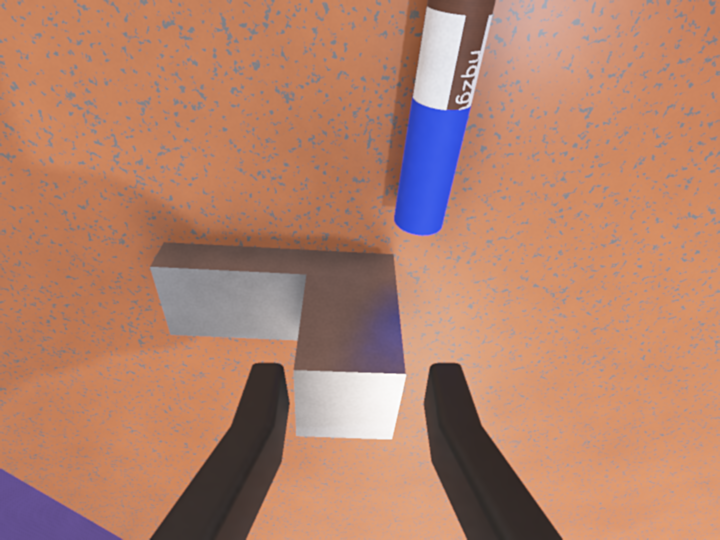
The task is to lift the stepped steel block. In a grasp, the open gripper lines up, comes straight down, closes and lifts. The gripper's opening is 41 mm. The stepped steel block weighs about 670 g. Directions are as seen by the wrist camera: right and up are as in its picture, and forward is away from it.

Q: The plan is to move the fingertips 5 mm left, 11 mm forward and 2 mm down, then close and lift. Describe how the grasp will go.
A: It's held firmly, and lifts cleanly.
